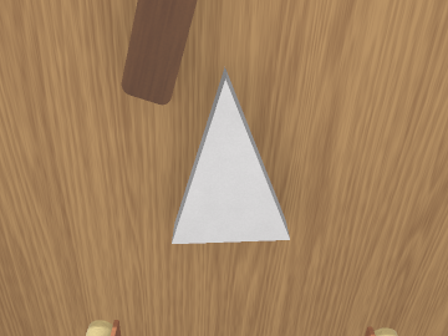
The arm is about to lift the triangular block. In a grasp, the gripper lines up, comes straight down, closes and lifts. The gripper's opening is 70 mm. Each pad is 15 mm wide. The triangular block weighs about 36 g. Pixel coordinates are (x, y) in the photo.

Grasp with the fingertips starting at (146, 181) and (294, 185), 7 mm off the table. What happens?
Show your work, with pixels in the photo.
Way in: clear.
The fingers overlap it by 12 mm from their tips.
Width at the pads: 43 mm
Once gripped, the pads press on it about 20° from head-on.
Weight: about 36 g
Center of mass: (228, 186), 0 mm horizontally from the middle of where it's gripped
The pads can hold that.
Answer: It's held firmly, and lifts cleanly.
